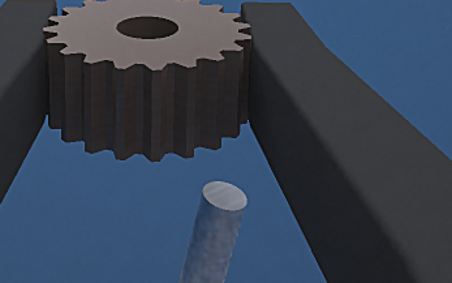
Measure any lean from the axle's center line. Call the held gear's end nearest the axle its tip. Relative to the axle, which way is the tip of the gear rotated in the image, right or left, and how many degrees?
Right, 11.3 degrees

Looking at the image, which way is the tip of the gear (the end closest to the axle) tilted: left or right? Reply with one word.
right

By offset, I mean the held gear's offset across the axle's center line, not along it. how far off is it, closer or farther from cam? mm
farther, 1.1 mm

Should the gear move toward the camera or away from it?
toward

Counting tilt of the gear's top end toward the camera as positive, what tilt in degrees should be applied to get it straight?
2.2°

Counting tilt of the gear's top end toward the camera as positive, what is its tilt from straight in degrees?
-2.2°

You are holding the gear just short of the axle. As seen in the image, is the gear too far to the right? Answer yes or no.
No

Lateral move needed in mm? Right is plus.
14.5 mm
